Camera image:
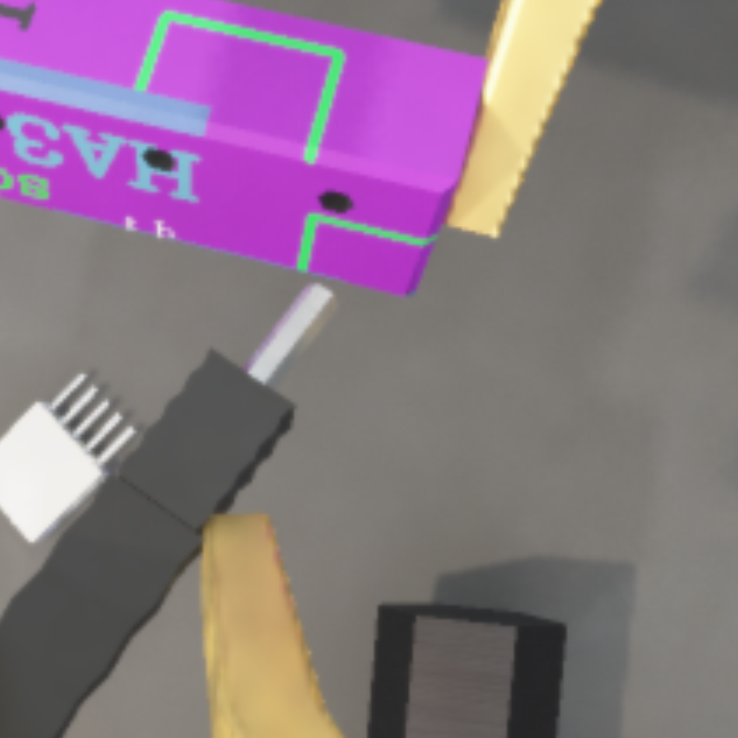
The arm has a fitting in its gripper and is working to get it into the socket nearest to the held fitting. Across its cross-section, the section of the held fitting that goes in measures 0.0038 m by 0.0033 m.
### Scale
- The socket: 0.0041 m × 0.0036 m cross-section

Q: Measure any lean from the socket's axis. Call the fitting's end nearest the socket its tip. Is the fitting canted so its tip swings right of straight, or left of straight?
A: Right

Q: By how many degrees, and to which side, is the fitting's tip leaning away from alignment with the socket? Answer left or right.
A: 20.6 degrees, right

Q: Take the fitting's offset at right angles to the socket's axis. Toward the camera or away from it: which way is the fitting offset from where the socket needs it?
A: Toward

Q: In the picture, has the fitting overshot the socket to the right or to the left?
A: It has overshot to the right.

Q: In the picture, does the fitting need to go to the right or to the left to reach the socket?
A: It needs to go to the left.

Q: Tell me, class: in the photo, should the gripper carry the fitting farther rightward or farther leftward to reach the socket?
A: It should carry it farther leftward.

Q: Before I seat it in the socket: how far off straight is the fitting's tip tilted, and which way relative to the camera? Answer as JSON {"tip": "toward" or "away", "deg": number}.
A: {"tip": "toward", "deg": 7.0}

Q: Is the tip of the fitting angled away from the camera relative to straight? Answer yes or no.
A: no

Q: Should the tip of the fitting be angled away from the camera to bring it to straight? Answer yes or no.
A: yes
